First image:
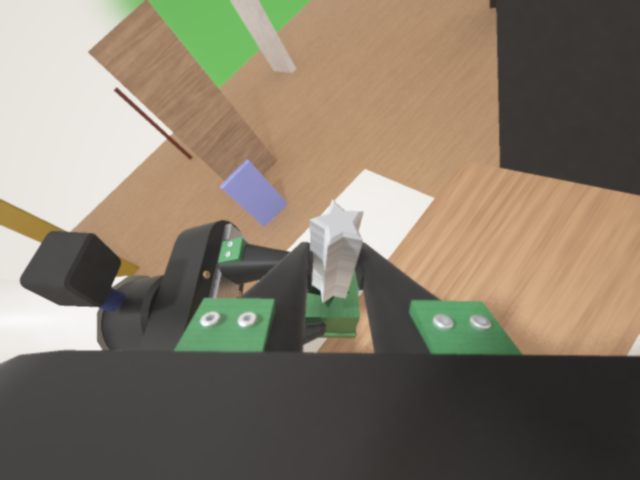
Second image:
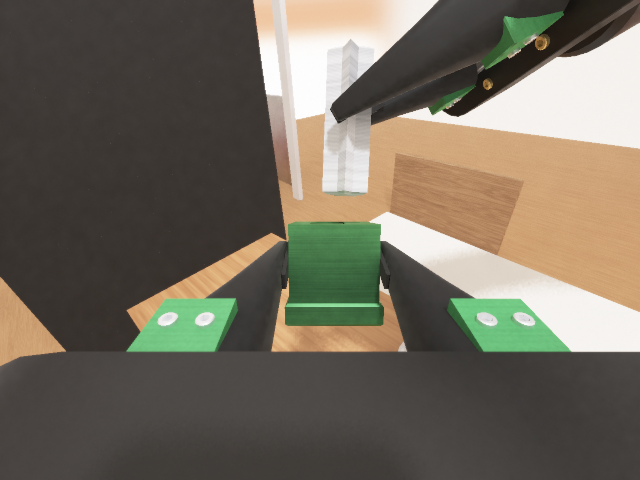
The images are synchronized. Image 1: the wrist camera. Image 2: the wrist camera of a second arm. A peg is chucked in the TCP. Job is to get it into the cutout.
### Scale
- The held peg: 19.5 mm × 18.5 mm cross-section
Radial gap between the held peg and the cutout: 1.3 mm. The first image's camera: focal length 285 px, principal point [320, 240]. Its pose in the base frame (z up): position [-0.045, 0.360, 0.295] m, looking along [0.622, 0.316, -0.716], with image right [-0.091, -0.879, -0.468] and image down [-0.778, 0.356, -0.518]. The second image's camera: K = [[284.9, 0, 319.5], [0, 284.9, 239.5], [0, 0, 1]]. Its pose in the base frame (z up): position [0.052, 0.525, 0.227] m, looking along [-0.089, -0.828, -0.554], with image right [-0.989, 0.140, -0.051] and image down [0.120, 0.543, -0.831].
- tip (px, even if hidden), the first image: [330, 286]
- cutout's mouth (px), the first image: [327, 286]
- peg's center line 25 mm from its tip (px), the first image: [333, 266]
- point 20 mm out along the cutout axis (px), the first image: [328, 270]
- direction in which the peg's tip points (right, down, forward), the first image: [-0.02, 0.50, 0.86]
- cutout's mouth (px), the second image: [332, 222]
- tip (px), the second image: [344, 195]
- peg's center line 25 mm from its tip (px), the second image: [347, 137]
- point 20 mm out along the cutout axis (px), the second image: [332, 176]
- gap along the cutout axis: 12.1 mm
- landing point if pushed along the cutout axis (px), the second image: [344, 222]
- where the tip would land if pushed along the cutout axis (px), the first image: [329, 295]
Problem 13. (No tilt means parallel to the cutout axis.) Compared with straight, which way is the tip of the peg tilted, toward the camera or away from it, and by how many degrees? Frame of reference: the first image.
Away from the camera, 2°
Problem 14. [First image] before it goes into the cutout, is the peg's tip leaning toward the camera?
no
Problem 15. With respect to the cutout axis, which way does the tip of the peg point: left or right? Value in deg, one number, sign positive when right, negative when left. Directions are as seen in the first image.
-1
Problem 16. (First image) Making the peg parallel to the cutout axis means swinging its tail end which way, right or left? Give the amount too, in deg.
left, 1°
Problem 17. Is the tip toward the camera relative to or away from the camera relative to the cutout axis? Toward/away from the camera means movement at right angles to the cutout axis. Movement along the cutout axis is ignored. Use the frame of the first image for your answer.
toward
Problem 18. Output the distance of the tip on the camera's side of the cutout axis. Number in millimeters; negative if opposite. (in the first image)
+5.3
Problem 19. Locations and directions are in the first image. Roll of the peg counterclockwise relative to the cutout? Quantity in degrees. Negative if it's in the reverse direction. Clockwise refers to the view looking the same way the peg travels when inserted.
-24
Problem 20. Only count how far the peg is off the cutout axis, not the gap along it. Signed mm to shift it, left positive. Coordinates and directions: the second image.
5.3 mm
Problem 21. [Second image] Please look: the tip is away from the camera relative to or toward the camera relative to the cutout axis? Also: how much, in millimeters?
away, 1.3 mm
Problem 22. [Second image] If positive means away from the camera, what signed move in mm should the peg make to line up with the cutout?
-1.3 mm
